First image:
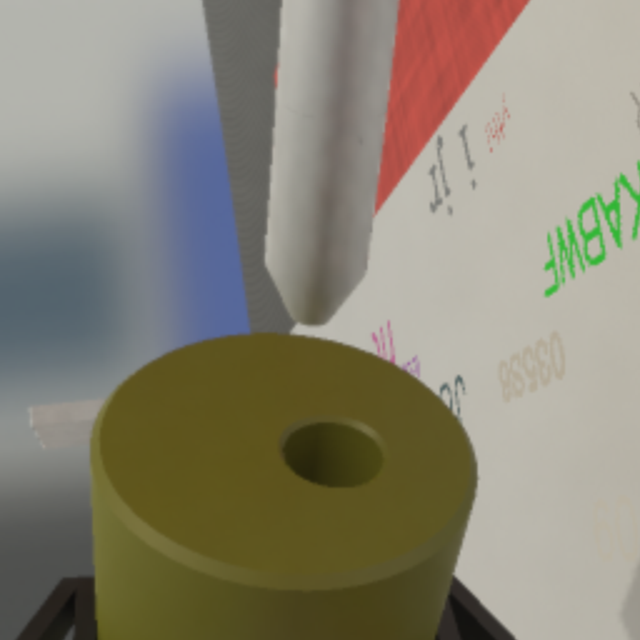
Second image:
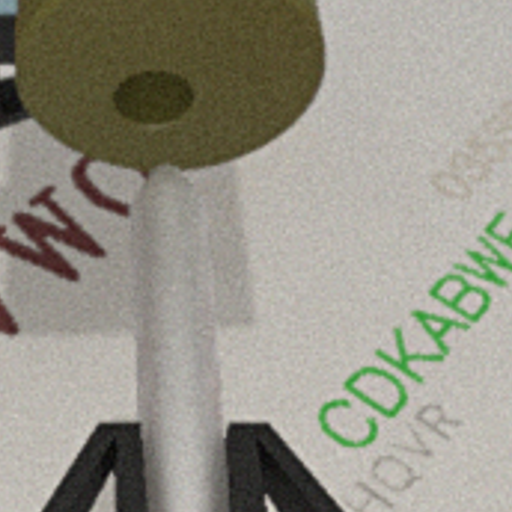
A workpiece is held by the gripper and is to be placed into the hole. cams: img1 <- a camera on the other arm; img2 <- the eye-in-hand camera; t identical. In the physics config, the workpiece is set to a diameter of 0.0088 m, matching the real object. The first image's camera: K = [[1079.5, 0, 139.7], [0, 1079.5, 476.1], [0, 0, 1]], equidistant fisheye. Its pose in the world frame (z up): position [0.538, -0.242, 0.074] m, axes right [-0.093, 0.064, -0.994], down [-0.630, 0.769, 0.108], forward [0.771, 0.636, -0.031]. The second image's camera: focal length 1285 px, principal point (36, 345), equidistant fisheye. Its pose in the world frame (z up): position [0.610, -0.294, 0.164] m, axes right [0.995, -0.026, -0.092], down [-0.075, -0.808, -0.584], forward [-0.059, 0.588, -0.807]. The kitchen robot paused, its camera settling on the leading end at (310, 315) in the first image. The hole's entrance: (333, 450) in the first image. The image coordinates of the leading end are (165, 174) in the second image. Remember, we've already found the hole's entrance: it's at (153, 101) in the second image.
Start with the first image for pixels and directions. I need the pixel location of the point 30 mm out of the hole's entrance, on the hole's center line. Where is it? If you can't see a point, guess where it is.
(372, 168)

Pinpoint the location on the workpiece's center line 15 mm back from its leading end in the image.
(326, 161)

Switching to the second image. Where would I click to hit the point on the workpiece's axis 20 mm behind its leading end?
(174, 317)

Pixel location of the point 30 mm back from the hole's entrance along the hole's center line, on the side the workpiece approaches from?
(166, 296)

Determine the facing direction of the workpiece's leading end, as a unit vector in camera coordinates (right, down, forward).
[0.01, -0.84, 0.54]

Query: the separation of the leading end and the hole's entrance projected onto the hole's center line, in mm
15.3

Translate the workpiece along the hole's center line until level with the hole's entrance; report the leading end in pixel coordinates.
(159, 80)

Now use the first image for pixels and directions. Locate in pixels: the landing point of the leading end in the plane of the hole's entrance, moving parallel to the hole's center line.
(295, 447)

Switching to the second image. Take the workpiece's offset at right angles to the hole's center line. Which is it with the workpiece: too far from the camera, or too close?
Too close to the camera, 3.7 mm.

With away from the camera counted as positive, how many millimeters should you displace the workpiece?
3.7 mm

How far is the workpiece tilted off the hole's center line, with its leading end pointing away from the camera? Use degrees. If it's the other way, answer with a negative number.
0
